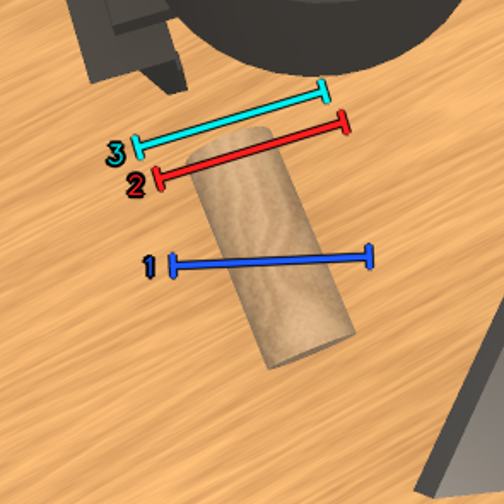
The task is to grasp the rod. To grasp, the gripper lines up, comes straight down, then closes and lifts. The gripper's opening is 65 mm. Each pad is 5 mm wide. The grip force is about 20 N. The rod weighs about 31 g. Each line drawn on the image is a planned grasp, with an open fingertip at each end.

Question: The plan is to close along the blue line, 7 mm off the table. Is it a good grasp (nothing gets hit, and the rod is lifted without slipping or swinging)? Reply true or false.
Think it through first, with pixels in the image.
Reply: Open fingertips: (172, 265) and (369, 256)
Way in: clear.
The fingers overlap it by 23 mm from their tips.
Width at the pads: 33 mm
Once gripped, the pads press on it about 20° from head-on.
Weight: about 31 g
Center of mass: (269, 247), 3 mm horizontally from the middle of where it's gripped
The pads can hold that.
Answer: true
